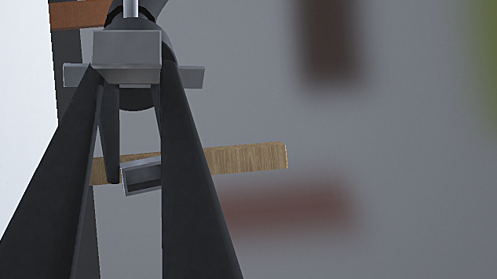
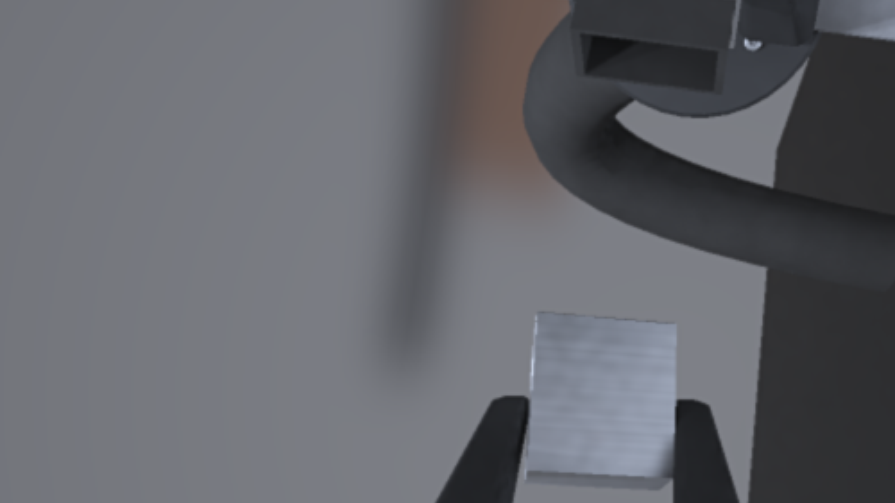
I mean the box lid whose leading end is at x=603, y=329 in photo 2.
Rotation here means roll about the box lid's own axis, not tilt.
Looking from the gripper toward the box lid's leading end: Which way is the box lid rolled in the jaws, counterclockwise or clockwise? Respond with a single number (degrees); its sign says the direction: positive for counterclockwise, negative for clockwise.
-10
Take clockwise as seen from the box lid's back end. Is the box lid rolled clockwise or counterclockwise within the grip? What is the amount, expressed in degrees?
clockwise, 10 degrees
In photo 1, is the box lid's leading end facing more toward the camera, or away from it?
toward
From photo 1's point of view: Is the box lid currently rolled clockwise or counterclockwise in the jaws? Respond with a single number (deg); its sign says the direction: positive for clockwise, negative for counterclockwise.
-10
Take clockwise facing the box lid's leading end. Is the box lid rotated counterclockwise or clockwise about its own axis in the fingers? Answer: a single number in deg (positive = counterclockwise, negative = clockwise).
10
